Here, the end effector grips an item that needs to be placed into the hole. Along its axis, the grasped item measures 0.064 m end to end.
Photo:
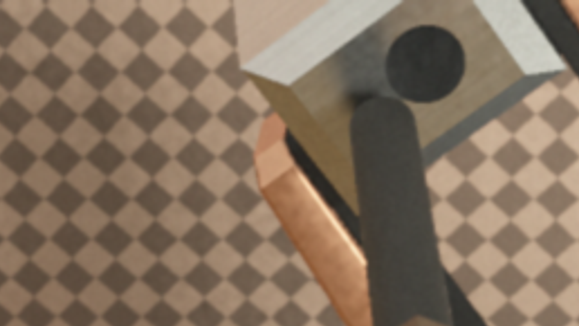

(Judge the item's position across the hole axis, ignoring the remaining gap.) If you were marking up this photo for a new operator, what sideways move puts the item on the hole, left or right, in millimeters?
Right, 3.7 mm
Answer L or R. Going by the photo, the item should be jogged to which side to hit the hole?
R
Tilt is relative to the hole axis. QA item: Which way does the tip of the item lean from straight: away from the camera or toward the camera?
The tip leans 2° toward the camera.
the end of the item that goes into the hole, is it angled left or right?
right
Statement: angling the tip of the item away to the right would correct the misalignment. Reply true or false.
false
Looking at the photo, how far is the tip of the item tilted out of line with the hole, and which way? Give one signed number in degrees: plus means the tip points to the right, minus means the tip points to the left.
2°
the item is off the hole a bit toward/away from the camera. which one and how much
away, 2.1 mm
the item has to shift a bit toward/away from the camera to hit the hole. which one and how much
toward, 2.1 mm
